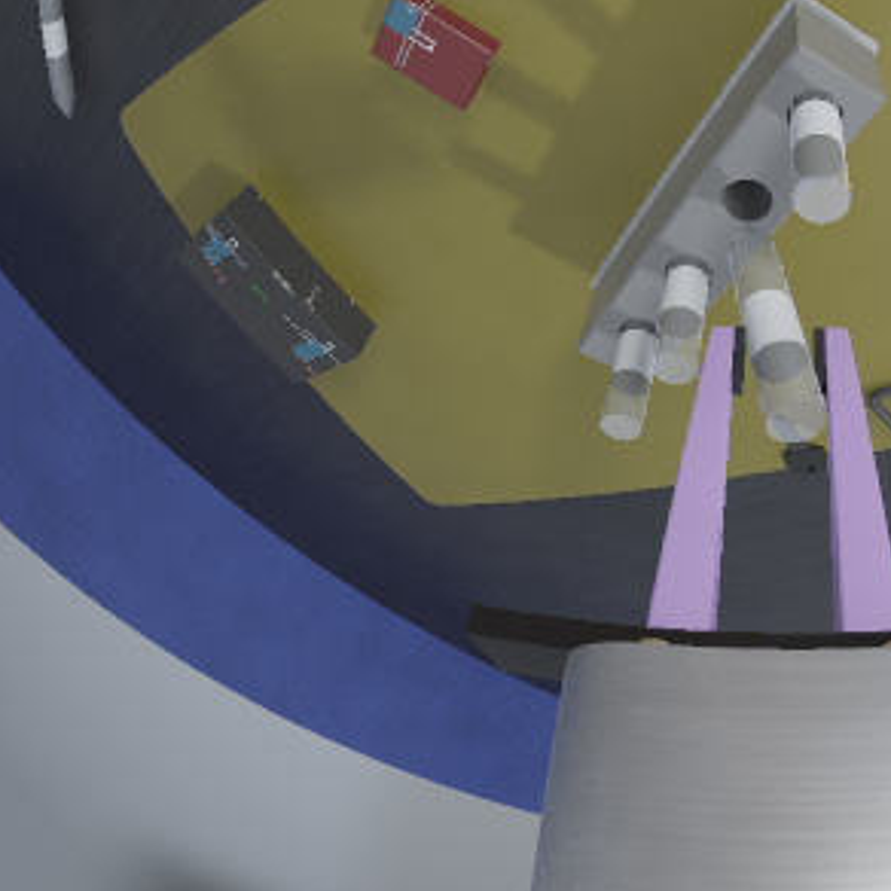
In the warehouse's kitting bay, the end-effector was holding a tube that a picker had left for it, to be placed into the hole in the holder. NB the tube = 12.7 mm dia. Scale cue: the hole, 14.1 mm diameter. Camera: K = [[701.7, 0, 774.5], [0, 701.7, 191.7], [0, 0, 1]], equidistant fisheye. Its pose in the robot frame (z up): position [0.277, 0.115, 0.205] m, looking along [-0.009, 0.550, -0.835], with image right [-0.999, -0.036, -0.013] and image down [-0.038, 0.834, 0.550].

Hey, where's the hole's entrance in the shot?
(746, 201)

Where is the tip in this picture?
(745, 229)

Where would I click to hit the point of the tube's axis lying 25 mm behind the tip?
(760, 283)

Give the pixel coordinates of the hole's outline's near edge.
(748, 180)

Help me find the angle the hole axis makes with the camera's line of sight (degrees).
34

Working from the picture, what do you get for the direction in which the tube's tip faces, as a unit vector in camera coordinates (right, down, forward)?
[-0.17, -0.49, 0.85]

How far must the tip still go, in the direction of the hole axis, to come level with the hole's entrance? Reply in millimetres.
7.2 mm

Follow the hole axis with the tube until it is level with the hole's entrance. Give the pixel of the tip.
(747, 214)

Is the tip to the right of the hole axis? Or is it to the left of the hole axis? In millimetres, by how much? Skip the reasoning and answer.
0.4 mm right

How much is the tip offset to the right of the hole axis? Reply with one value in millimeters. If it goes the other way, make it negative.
0.4

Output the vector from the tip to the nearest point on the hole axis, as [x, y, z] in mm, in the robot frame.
[0.2, -4.5, 0.0]

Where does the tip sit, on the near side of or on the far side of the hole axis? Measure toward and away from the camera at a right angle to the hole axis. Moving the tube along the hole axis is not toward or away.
Far side

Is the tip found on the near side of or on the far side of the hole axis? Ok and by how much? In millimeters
4.5 mm to the far side

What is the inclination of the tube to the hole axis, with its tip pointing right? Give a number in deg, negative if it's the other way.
-10

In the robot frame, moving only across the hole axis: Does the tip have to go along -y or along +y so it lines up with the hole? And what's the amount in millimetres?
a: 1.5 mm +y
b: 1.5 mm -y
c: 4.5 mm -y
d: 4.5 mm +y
c

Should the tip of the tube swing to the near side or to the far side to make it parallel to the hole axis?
Near side

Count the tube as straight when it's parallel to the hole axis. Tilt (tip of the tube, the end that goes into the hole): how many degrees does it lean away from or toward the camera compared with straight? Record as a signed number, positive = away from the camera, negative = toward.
4°

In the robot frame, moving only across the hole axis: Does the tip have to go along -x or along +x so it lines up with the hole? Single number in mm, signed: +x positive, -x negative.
0.2

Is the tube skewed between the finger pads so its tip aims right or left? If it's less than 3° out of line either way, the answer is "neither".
Left

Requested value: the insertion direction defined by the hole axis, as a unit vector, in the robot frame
[0.00, 0.00, -1.00]

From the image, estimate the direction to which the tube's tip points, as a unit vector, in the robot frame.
[0.19, 0.06, -0.98]
